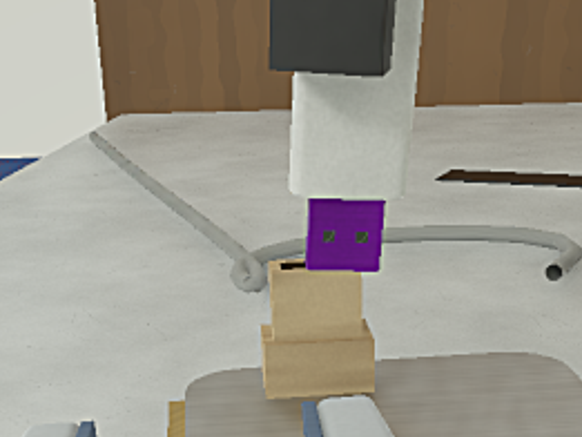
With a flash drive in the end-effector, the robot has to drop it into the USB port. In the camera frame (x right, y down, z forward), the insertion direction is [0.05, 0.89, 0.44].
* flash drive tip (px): (341, 267)
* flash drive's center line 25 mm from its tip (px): (352, 109)
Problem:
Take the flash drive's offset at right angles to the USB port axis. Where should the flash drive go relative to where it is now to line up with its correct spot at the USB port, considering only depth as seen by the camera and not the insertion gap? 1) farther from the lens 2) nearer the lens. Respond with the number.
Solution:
1
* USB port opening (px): (314, 264)
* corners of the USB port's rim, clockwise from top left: (279, 262), (346, 258), (349, 265), (281, 269)
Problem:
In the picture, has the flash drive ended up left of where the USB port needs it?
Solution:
No
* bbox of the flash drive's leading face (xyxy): [304, 262, 379, 272]
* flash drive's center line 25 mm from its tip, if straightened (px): (339, 108)
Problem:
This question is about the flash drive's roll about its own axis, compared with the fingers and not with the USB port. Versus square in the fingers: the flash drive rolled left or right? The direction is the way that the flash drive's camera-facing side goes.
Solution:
right
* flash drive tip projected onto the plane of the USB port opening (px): (342, 299)
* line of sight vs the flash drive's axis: 74°
